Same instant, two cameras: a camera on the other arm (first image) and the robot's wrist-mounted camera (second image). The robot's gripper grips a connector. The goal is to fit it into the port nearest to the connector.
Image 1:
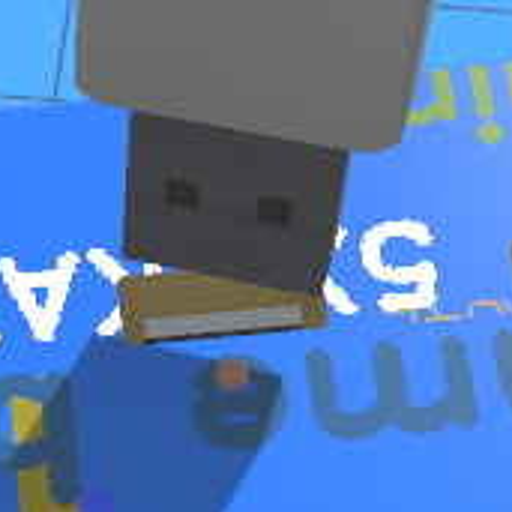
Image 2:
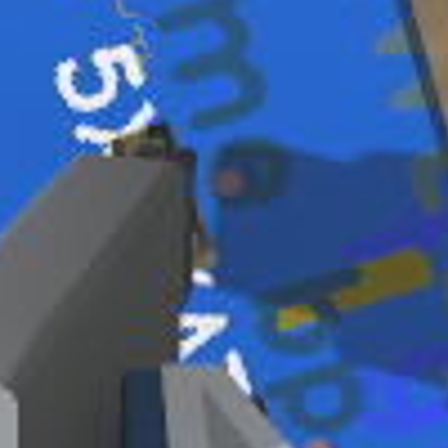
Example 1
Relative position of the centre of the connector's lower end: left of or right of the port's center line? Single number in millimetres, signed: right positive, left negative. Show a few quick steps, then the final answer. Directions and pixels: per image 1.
Tip at (227, 255), port at (221, 302)
Gap along the axis ≈ 5.0 mm
Pushed straight in, it lands at (224, 303)
Its miss has a component of 2.3 px right
Scale that way ≈ 16.39 px/mm
Offset = 2.3 / 16.39 = 0.1 mm
So: 0.1
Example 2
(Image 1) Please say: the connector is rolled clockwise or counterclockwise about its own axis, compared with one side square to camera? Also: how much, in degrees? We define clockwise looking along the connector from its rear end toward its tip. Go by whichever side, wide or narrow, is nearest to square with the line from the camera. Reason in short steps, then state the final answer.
Across its tip, its midline runs from (129, 236) to (327, 275)
Square to the camera, that would run from (126, 246) to (329, 265)
So it's rolled about 8° clockwise
So: 8 degrees clockwise
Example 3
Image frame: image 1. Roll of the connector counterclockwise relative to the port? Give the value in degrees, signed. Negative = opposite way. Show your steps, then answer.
Across its tip, its midline runs from (129, 236) to (327, 275)
Matched to the port, that would run from (126, 260) to (328, 251)
So it's rolled about 20° clockwise
So: -20
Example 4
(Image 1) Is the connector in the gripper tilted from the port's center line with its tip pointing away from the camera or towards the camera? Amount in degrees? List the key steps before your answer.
Tip at (227, 255)
10 mm back along its center line: (243, 115)
If it were straight, that would be at (236, 149)
The difference has a component of 38.6 px away from the camera
At about 15.01 px/mm, that's 38.6 / 15.01 = 2.6 mm
Its rear end leans asin(2.6 / 10) = 15° that way, so its tip points towards the camera
So: 15 degrees towards
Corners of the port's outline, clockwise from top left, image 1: (115, 276), (318, 258), (329, 327), (123, 346)
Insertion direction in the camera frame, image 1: [0.04, 0.37, 0.93]
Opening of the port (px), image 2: (163, 203)
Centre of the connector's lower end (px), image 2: (165, 221)
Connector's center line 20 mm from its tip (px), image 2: (97, 314)
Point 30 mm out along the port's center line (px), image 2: (174, 343)
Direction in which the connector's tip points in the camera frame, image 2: [0.30, -0.41, 0.86]
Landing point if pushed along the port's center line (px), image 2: (164, 201)
